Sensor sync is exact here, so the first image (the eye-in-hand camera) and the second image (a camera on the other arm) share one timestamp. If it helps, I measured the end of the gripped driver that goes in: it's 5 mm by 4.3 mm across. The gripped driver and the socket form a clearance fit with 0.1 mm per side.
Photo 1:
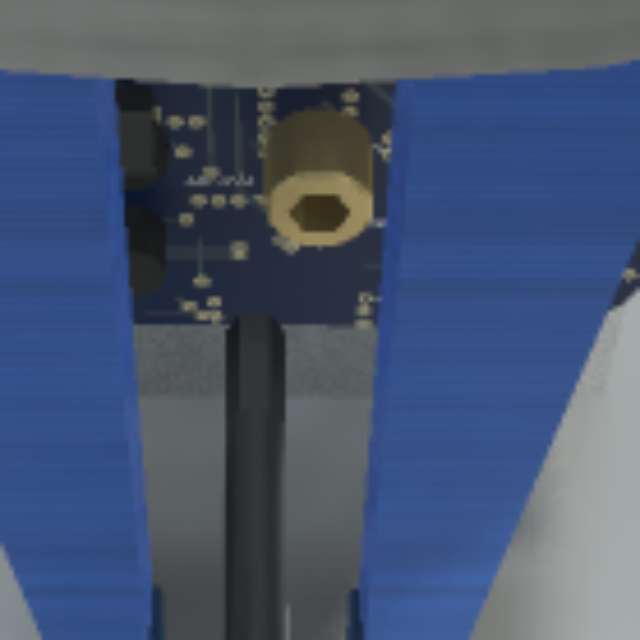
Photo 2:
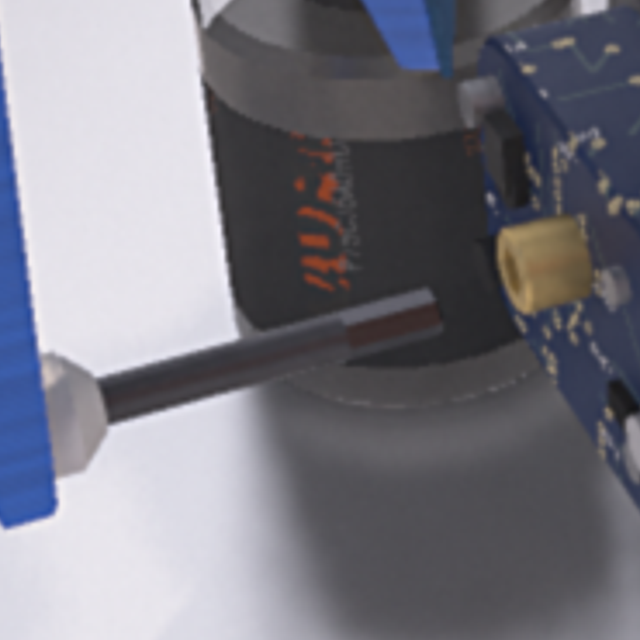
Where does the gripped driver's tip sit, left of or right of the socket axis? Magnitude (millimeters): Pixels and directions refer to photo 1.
left, 5.5 mm
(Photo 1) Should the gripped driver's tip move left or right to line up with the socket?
right
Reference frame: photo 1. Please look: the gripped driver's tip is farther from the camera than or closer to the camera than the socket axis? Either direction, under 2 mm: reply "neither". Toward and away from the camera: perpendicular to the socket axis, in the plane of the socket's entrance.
farther
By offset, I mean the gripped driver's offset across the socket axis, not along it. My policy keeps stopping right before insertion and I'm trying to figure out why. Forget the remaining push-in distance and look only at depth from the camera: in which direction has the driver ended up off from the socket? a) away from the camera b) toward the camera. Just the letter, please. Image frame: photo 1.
a
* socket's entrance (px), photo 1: [319, 213]
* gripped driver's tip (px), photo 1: [254, 327]
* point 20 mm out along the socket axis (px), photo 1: [323, 413]
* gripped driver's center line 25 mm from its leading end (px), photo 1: [255, 582]
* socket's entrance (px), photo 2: [512, 272]
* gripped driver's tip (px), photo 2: [436, 310]
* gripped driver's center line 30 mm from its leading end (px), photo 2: [150, 389]
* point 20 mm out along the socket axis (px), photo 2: [322, 323]
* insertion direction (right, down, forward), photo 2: [0.90, -0.24, 0.36]
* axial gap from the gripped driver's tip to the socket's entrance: 6.7 mm
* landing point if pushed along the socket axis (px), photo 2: [497, 293]
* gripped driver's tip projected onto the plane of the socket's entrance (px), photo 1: [254, 264]
